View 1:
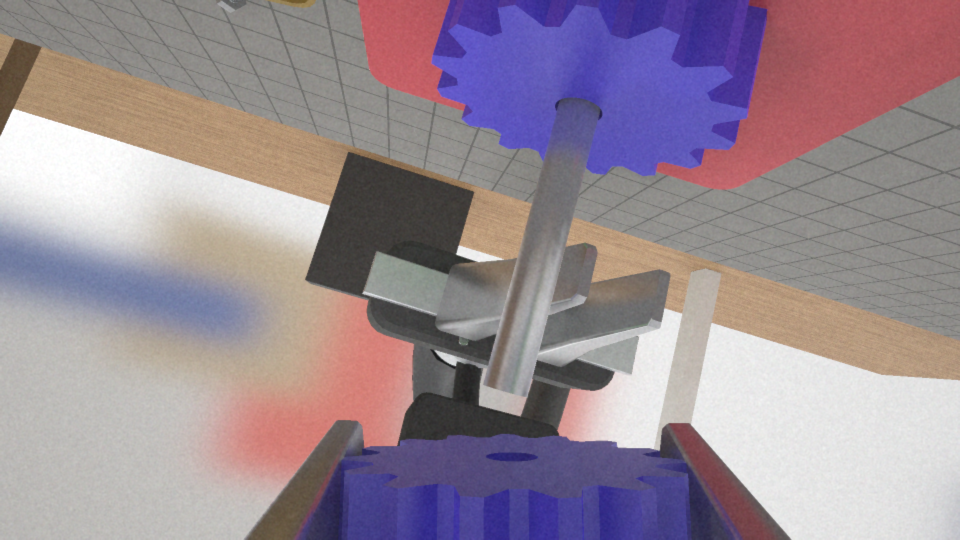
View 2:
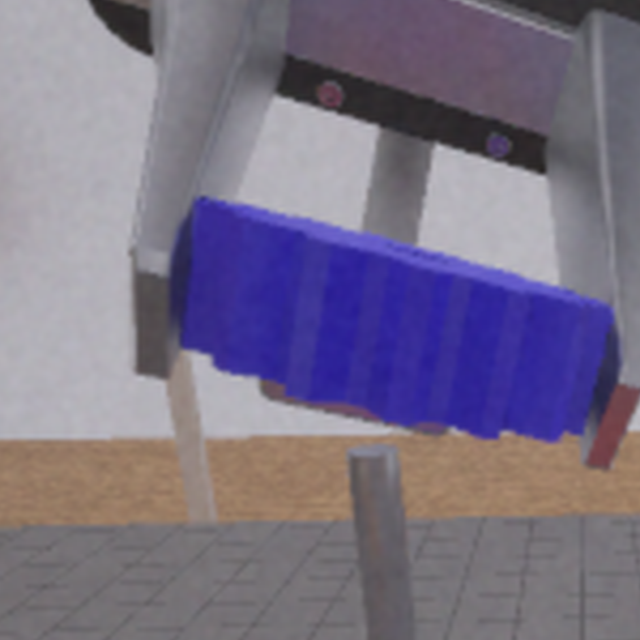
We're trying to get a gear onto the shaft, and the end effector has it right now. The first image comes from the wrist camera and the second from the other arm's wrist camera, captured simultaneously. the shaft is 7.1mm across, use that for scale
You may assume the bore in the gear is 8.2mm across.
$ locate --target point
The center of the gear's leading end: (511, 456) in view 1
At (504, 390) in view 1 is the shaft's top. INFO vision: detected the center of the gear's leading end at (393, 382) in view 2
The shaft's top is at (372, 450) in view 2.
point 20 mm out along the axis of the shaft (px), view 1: (469, 524)
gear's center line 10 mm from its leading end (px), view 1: (512, 525)
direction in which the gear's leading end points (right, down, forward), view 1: [0.00, -0.99, 0.17]
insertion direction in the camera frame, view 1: [0.27, -0.95, 0.17]
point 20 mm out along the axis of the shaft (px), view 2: (356, 298)
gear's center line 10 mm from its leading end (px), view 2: (407, 306)
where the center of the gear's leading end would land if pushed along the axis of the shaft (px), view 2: (400, 453)
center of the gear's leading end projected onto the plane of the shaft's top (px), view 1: (526, 396)
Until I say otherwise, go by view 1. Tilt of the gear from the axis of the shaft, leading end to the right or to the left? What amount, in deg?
left, 15 degrees
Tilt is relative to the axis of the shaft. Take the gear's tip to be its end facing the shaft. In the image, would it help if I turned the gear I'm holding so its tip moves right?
Yes
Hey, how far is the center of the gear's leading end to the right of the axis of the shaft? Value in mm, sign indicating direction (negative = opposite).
3.5
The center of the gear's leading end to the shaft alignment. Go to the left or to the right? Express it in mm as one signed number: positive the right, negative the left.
-3.5
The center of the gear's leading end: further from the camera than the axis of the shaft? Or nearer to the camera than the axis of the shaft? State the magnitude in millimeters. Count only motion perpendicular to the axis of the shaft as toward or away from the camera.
Hard to tell from this view: probably between 2.0 mm nearer and 9.0 mm further. A closer look or another angle would help.
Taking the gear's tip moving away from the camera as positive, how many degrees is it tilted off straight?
-2°
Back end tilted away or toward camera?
away
